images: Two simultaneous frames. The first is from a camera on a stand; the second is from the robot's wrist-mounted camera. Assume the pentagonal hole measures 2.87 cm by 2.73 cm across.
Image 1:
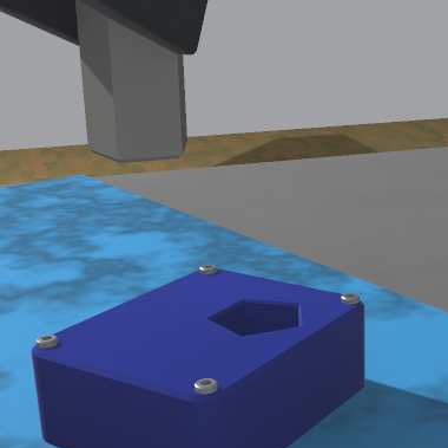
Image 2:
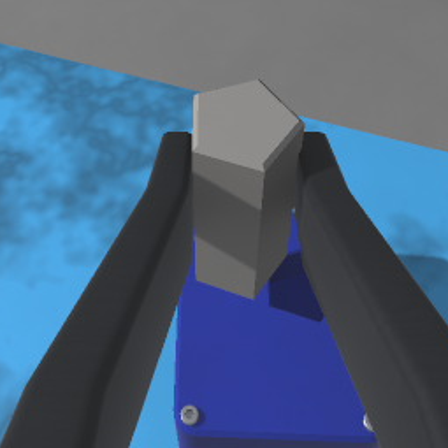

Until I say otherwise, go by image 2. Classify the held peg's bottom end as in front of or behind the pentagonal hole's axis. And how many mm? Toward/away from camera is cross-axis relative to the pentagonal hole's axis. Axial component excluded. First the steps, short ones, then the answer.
Image 2: lower end at (236, 256), pentagonal hole at (303, 282)
Image 1: lower end at (142, 152), pentagonal hole at (259, 316)
Let g be the gap along the axis, d the offset away from image 2's camera, and s the offset to the right in image 2
s ≈ -22.4 mm
In image 2 it looks 3.7 mm out along the axis: 0.47 g + 0.88 d + 0.07 s = 3.7
In image 1 it looks 48.1 mm out along the axis: 0.93 g + 0.27 d - 0.26 s = 48.1
Solving: g = 51.7 mm, d = -21.6 mm
Final answer: 21.6 mm in front
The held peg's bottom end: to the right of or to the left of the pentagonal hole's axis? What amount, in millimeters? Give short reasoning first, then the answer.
Lower end at (236, 256), pentagonal hole at (303, 282)
Gap along the axis ≈ 51.8 mm
Pushed straight in, it lands at (236, 331)
Its miss has a component of 64.1 px to the left
Scale that way ≈ 2.86 px/mm
Offset = 64.1 / 2.86 = 22.4 mm
Final answer: 22.4 mm left
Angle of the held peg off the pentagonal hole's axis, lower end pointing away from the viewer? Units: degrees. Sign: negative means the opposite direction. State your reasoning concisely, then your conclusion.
Lower end at (236, 256)
50 mm back along its center line: (241, 157)
If it were straight, that would be at (236, 156)
The difference has a component of 0.3 px toward the viewer
At about 3.21 px/mm, that's 0.3 / 3.21 = 0.1 mm
Its top leans asin(0.1 / 50) = 0° that way
Final answer: 0
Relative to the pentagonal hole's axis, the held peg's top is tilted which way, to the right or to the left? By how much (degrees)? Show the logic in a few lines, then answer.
Lower end at (236, 256)
50 mm back along its center line: (241, 157)
If it were straight, that would be at (236, 156)
The difference has a component of 4.7 px to the right
At about 3.94 px/mm, that's 4.7 / 3.94 = 1.2 mm
Its top leans asin(1.2 / 50) = 1° that way, so its lower end points to the left
Final answer: 1 degree right
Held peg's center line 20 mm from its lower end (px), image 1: (137, 81)
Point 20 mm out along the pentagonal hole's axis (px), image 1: (256, 254)
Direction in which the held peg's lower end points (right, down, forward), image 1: [-0.02, 0.94, 0.34]
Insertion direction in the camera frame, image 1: [0.00, 0.95, 0.32]
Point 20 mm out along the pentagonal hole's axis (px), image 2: (307, 254)
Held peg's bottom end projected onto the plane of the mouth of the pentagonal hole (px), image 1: (156, 321)
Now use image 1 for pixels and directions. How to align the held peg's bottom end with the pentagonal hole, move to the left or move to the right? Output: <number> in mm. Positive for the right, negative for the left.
+31.0
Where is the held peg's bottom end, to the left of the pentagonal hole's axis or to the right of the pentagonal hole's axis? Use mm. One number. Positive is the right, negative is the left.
-31.0
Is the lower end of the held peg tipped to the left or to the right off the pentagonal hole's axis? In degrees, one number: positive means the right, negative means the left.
-1
